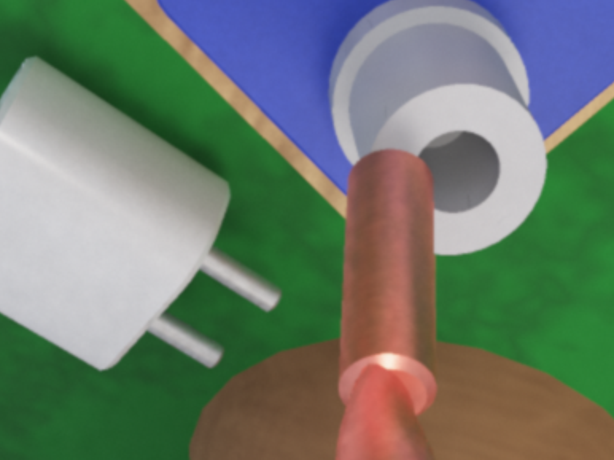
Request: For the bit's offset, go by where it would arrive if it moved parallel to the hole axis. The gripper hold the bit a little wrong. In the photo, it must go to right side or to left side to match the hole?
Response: Right side
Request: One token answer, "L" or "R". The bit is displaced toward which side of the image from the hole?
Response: L
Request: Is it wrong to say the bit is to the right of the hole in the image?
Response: Yes
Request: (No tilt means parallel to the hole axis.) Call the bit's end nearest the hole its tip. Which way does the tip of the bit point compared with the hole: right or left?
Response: Right
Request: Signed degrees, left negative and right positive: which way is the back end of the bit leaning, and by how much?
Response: -11°
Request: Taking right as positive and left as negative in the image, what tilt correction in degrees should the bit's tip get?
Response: -11°
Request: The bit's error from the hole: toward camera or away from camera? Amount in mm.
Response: Toward camera, 3 mm.
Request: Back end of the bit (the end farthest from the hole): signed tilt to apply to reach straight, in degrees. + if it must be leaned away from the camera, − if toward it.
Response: -10°
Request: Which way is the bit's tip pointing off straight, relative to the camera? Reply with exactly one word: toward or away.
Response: toward
